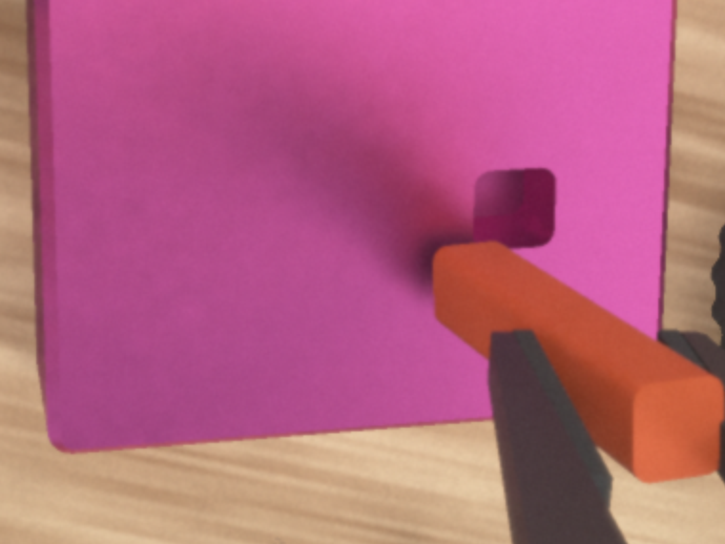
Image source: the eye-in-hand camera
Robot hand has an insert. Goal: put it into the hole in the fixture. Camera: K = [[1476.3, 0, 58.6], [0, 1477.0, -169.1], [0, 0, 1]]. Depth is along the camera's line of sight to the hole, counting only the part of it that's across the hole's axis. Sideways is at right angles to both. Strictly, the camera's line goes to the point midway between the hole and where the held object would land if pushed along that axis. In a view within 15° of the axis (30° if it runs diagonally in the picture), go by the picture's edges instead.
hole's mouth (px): (514, 209)
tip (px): (470, 282)
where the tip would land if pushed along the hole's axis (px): (463, 274)
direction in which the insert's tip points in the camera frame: [-0.22, -0.05, 0.97]
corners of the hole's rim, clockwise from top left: (474, 171), (556, 166), (554, 246), (472, 251)
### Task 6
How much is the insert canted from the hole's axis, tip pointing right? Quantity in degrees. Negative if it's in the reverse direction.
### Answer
-10
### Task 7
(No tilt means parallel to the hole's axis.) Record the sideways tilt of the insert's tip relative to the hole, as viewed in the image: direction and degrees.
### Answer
Left, 10°
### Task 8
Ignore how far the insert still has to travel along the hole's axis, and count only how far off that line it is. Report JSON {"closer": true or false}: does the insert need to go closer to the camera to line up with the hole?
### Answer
{"closer": true}
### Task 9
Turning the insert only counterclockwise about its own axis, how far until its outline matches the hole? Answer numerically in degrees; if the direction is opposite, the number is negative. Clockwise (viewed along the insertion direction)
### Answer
1
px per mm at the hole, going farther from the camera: 8.9
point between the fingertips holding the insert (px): (591, 349)
